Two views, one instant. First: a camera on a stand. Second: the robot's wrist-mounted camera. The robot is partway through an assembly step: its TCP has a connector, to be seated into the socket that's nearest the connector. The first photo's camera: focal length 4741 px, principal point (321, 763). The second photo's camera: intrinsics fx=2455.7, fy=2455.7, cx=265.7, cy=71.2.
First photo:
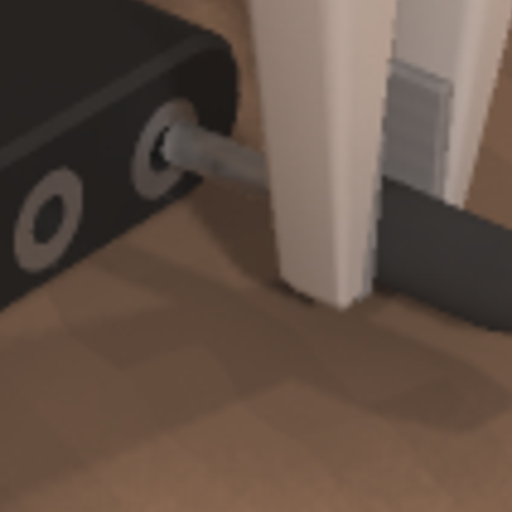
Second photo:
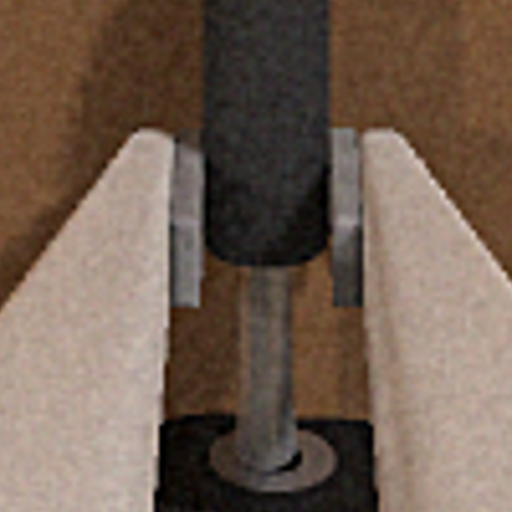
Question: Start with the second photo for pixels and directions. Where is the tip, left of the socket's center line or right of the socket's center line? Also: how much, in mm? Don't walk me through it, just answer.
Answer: Left, 0.4 mm

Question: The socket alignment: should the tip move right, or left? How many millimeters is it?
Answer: Right, 0.4 mm

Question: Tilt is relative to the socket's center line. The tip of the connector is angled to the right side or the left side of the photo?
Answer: It is angled to the right side.

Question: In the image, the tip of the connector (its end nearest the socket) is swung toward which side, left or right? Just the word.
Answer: right

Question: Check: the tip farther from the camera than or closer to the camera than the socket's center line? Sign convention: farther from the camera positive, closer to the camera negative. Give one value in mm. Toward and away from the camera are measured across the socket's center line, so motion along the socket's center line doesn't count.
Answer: -1.0

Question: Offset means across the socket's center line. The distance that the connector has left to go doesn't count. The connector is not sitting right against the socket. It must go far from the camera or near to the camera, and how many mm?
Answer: Far from the camera, by 1.0 mm.

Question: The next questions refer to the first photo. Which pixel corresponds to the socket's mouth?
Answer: (164, 148)

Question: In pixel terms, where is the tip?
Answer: (170, 138)

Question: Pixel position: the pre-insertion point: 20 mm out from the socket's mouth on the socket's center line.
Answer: (341, 228)

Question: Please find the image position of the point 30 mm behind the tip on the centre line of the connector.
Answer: (445, 257)

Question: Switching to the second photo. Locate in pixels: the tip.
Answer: (266, 461)

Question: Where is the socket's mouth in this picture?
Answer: (272, 458)

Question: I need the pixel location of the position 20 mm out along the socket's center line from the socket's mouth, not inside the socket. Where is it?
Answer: (283, 215)

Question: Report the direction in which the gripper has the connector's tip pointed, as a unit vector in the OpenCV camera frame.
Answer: [0.00, 0.93, 0.36]

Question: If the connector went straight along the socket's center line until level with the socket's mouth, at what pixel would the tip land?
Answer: (266, 464)

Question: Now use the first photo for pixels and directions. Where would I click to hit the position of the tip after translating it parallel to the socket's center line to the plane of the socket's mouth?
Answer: (168, 137)

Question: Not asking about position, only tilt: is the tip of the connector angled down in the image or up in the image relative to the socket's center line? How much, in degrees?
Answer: Down, 0.8°
